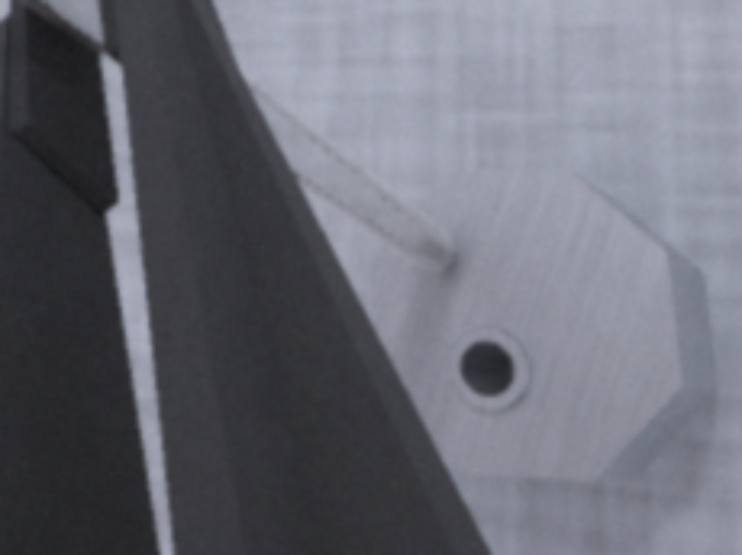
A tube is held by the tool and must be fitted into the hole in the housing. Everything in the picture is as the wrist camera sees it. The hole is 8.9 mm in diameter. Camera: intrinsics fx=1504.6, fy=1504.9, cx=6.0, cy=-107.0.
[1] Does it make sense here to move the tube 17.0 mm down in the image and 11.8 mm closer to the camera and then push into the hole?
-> Not yet. Swing the tube's tail end 5° down in the image and 2° farther from the camera, pivoting on its tip. Then make that move, and push it straight in.
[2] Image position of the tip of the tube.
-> (432, 249)
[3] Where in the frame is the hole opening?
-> (487, 368)
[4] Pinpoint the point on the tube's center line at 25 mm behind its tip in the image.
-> (393, 221)
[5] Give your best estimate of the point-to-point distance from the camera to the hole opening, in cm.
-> 26.9 cm
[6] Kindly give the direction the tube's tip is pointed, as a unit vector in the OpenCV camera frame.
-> [0.47, 0.37, 0.80]
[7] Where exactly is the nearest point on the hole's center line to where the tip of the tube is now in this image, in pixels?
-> (486, 368)
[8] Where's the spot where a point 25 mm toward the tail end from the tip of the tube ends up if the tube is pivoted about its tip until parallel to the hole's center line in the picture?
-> (385, 234)
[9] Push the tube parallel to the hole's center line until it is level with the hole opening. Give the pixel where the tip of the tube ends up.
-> (432, 249)
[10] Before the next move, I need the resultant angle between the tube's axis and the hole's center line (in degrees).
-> 5
